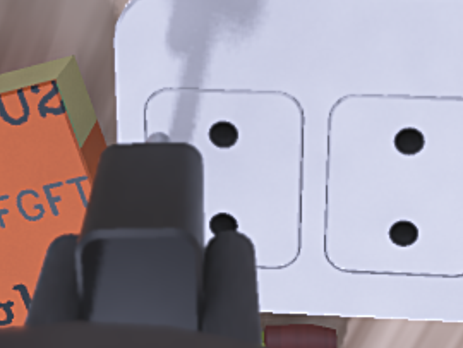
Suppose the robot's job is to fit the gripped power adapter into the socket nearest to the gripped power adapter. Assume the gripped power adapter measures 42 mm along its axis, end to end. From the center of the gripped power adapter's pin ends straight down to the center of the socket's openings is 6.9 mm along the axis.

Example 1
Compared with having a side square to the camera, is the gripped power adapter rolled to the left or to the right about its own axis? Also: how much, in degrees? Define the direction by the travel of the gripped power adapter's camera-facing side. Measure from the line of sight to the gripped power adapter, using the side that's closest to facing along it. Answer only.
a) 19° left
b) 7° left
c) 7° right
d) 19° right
b
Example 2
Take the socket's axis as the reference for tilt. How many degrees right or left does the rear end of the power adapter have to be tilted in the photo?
6° left.
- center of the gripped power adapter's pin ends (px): (160, 188)
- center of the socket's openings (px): (223, 180)
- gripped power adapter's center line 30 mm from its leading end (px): (148, 295)
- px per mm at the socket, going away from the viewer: 4.8
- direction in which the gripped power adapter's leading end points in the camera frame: [-0.03, -0.31, 0.95]
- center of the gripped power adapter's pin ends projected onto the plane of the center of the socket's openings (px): (166, 170)
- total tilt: 6°
